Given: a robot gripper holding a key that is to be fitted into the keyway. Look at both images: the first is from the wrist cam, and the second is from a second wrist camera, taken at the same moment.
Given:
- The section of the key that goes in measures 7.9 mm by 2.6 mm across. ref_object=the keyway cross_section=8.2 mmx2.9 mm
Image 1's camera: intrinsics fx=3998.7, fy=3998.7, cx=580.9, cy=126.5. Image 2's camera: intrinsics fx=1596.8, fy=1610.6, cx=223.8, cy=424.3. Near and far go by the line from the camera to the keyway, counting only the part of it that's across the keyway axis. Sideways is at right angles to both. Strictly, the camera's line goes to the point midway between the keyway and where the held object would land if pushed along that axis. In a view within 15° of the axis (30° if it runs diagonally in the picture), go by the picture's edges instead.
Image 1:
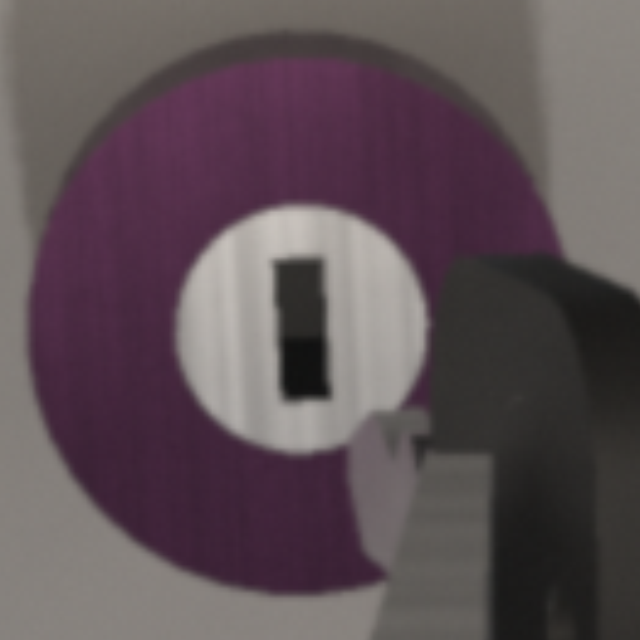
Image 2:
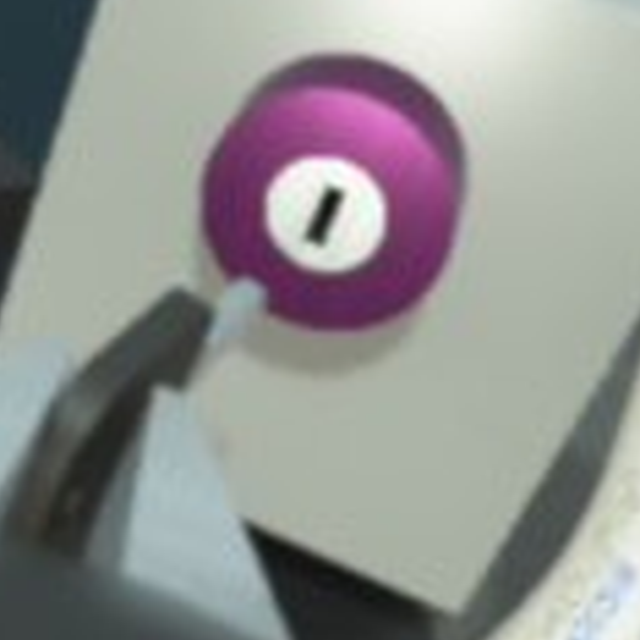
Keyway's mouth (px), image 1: [302, 329]
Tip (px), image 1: [375, 459]
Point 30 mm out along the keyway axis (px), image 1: [311, 445]
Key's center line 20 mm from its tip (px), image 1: [476, 535]
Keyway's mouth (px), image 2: [325, 215]
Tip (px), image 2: [251, 301]
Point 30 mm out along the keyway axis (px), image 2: [268, 337]
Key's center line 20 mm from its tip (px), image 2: [162, 387]
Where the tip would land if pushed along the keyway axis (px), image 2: [305, 194]
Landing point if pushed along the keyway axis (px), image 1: [359, 351]
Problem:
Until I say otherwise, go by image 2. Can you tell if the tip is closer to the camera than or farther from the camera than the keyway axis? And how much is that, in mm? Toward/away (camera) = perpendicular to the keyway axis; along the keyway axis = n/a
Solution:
1.4 mm closer
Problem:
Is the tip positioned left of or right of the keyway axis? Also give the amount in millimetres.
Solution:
3.2 mm left
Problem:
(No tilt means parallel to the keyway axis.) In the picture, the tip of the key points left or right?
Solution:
right
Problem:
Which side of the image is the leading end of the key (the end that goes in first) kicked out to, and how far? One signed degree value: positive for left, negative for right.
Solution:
-11°
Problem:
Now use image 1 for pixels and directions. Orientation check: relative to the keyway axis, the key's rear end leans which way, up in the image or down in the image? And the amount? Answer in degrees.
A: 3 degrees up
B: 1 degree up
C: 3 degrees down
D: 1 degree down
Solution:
A
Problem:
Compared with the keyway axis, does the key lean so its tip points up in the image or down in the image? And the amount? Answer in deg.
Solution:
3 degrees down
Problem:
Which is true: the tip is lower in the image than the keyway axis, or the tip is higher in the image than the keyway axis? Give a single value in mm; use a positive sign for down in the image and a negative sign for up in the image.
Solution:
+1.3
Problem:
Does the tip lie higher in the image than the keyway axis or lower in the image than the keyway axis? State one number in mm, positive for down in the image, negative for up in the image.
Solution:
+1.3
